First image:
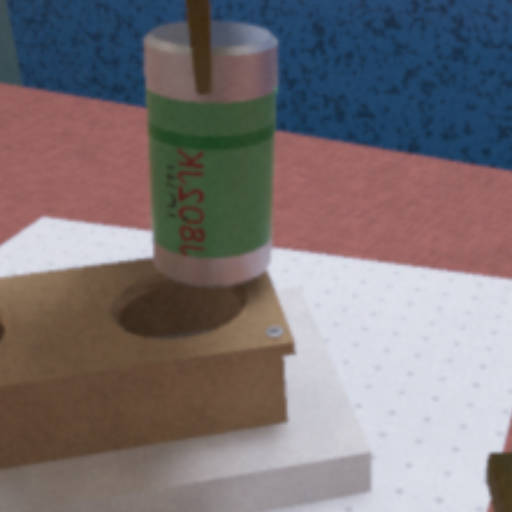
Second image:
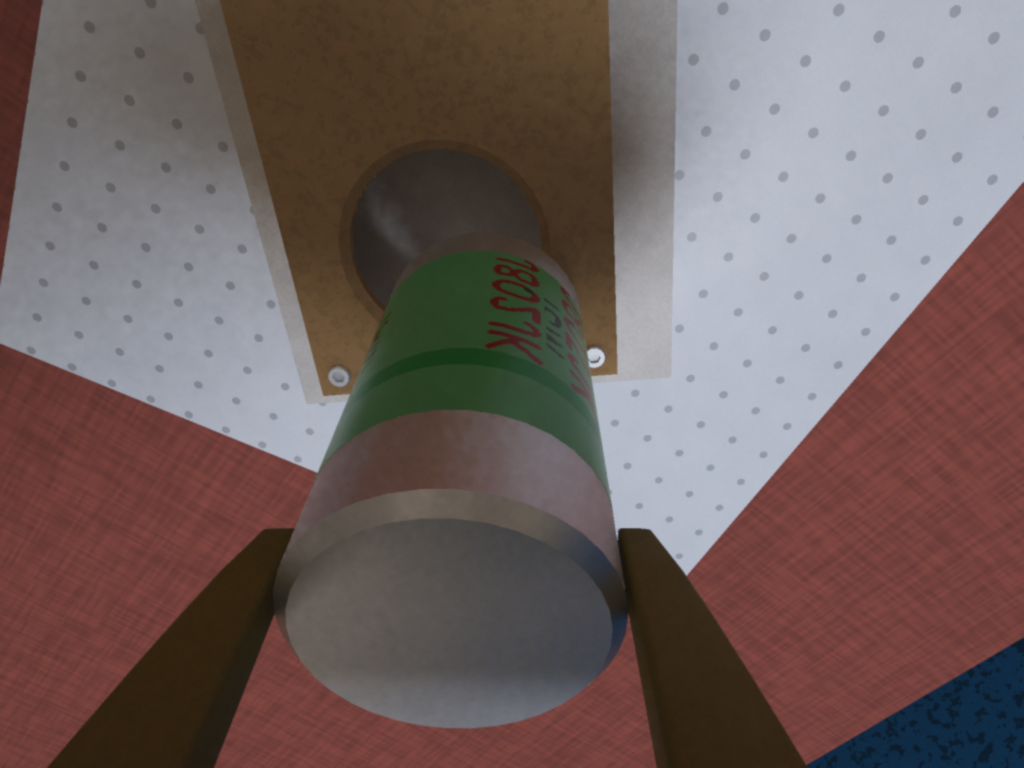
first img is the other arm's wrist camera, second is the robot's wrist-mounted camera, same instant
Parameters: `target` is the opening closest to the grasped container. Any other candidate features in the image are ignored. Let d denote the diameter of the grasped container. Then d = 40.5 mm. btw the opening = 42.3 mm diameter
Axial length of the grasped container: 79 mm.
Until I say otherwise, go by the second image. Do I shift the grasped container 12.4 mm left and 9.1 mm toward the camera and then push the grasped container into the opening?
Not yet. Tilt the grasped container's tail end 5 degrees toward the camera, pivoting on its leading end. Then make that move, and push it straight in.

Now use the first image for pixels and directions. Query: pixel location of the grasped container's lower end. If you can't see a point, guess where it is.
[212, 262]

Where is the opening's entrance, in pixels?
[179, 302]

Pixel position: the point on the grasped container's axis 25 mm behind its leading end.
[212, 195]

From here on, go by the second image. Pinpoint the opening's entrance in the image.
[444, 251]

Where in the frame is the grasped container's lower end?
[485, 320]

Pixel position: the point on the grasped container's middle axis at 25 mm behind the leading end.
[478, 382]

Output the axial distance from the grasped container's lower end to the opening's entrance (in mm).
9.1

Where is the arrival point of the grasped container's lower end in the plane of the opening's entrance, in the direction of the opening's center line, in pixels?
[488, 305]

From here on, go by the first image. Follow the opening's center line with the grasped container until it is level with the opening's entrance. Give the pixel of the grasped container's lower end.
[214, 285]

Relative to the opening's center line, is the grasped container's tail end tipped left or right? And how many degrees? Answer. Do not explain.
5 degrees right

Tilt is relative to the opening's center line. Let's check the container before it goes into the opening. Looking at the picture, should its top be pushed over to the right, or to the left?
Left
